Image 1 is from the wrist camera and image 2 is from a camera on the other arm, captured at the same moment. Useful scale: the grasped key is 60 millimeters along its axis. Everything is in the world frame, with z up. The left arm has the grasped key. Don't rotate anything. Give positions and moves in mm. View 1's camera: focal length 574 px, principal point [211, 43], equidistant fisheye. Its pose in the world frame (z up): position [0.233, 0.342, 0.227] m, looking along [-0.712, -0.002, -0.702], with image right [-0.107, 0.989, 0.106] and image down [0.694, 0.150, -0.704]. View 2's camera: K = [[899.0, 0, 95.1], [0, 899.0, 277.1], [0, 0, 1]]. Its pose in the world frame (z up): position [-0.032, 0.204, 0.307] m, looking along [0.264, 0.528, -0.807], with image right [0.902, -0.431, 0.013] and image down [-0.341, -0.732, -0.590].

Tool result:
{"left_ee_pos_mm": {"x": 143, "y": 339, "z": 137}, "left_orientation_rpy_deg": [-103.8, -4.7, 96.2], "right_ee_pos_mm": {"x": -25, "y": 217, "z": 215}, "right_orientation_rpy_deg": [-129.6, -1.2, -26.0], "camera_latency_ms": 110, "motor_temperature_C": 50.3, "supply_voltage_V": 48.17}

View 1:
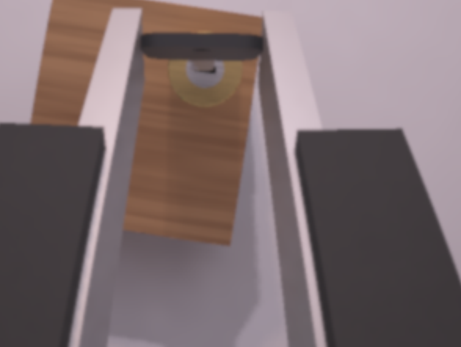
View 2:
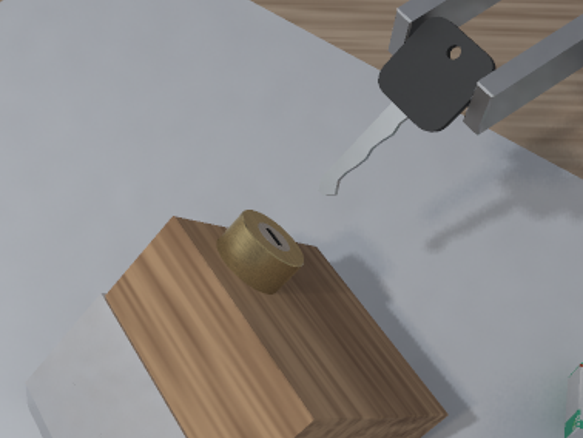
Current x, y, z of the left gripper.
{"x": 143, "y": 339, "z": 137}
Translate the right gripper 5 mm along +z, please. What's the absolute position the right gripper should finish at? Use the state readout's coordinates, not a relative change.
{"x": -25, "y": 217, "z": 220}
